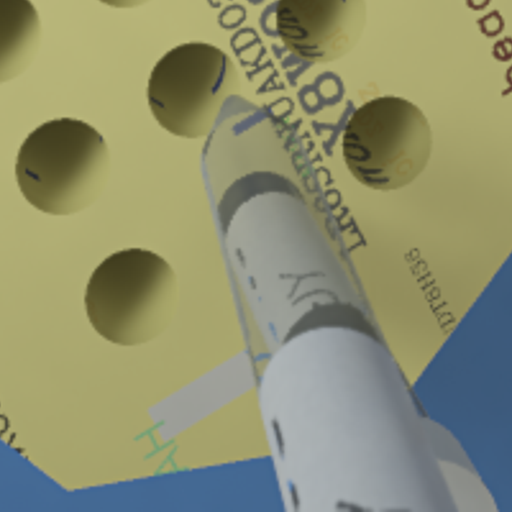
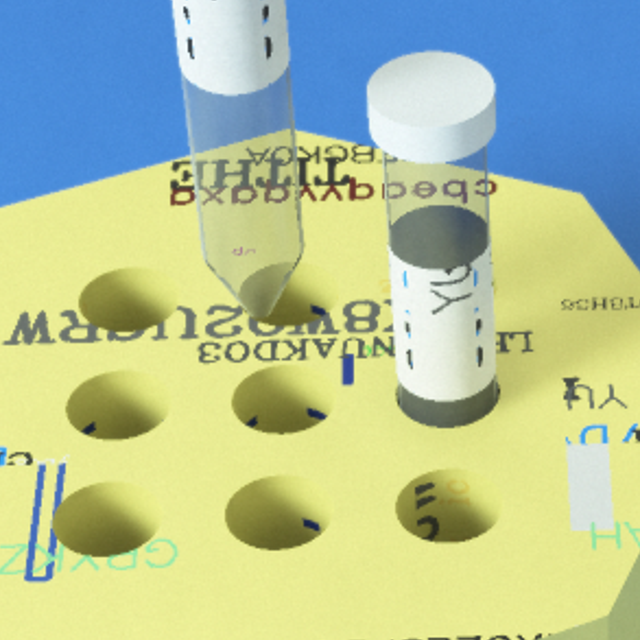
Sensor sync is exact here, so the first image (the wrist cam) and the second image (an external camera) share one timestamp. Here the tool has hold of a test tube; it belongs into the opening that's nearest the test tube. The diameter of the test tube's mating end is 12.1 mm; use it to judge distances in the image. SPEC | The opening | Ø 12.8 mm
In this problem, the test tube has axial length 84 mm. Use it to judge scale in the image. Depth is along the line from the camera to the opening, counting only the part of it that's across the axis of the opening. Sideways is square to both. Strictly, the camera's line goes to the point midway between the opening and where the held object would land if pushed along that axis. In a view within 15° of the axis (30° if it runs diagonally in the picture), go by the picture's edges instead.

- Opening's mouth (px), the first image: (194, 90)
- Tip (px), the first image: (234, 106)
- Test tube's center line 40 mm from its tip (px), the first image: (327, 382)
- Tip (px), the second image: (259, 309)
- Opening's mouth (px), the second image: (284, 399)
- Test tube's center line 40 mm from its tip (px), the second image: (235, 66)
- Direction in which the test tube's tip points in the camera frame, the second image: [-0.06, 0.65, 0.75]
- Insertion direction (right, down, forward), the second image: [-0.03, 0.74, 0.67]
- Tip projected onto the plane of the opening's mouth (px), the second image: (266, 380)
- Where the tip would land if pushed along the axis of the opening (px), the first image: (209, 62)
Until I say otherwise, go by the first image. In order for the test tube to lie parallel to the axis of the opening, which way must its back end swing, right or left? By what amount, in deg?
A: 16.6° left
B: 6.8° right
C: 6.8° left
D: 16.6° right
B
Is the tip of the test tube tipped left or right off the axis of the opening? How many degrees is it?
Right, 6.8°
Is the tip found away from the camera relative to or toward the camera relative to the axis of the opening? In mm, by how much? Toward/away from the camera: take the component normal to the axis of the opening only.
Toward, 2.2 mm
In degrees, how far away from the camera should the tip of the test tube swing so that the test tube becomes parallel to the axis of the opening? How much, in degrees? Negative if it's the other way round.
1.0
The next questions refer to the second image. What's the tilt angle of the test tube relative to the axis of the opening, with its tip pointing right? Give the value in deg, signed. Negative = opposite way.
-0.4
